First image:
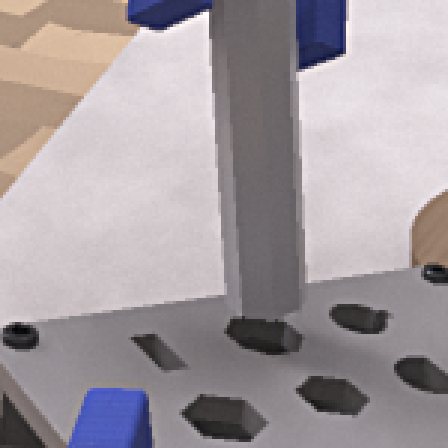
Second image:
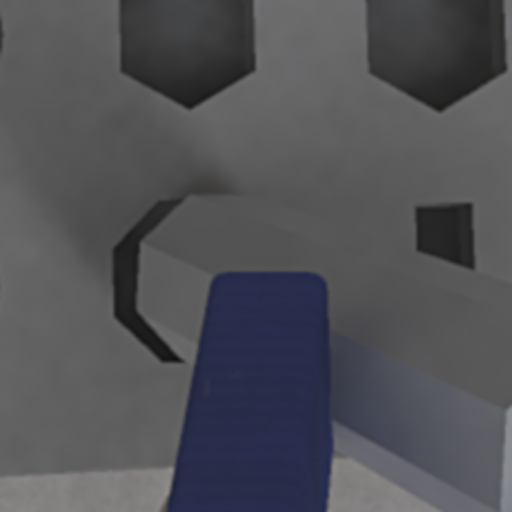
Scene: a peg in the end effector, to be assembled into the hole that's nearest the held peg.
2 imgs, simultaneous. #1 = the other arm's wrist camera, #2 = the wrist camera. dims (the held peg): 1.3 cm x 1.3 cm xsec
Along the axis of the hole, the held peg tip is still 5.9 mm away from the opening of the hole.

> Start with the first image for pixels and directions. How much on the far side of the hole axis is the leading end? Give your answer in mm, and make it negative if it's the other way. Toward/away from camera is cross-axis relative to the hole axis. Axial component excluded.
-1

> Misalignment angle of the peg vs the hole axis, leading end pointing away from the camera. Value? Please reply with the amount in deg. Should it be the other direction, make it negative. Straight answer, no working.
-3

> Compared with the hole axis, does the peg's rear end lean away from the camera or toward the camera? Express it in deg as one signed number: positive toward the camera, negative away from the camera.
-3

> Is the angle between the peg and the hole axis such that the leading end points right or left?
right

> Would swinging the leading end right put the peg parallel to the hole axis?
no
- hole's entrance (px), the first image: [264, 334]
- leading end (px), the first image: [266, 305]
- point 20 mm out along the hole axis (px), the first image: [285, 231]
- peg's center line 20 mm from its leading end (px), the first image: [260, 194]
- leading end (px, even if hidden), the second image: [215, 275]
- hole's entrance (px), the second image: [194, 280]
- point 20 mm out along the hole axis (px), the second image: [233, 268]
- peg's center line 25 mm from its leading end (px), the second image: [323, 325]
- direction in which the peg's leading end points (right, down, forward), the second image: [-0.41, -0.05, 0.91]
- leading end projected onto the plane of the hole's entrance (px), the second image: [204, 278]
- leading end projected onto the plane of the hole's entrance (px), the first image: [260, 335]

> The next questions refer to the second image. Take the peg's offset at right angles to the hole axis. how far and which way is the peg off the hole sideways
1 mm right
